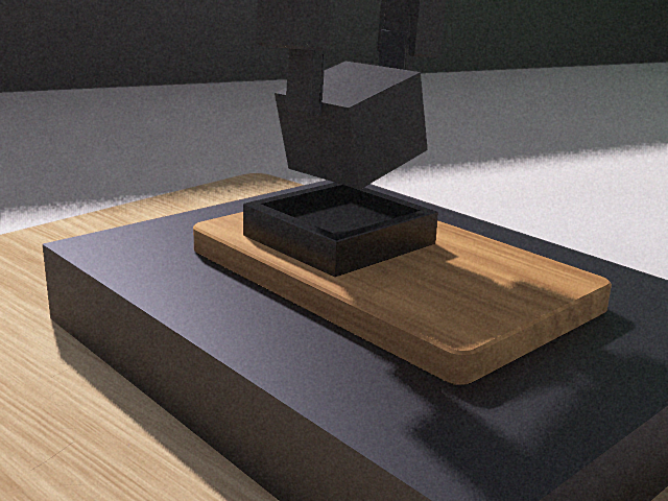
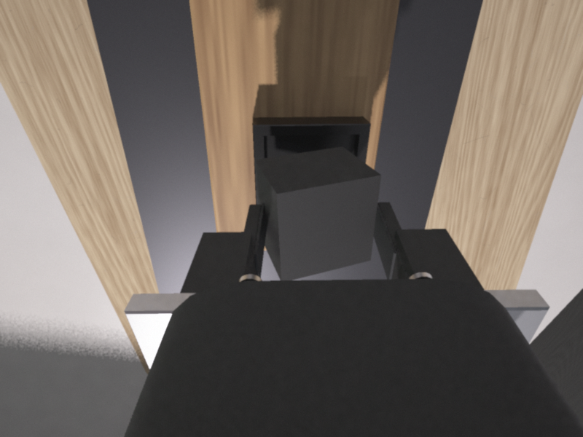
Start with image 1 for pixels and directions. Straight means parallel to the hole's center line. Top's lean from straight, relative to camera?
9° toward the camera.
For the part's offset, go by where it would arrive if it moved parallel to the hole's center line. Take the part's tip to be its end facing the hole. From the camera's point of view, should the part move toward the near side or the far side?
Toward the near side.
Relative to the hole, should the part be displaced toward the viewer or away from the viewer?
Toward the viewer
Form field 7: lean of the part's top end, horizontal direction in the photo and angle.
Left, 10°
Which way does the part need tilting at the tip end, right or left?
Left
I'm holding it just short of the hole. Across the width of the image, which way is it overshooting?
To the right.
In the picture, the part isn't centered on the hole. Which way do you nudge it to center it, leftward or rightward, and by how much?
Leftward, 5.5 mm
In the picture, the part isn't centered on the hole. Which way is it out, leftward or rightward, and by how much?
Rightward, 5.5 mm
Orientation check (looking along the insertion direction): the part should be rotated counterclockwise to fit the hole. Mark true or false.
False
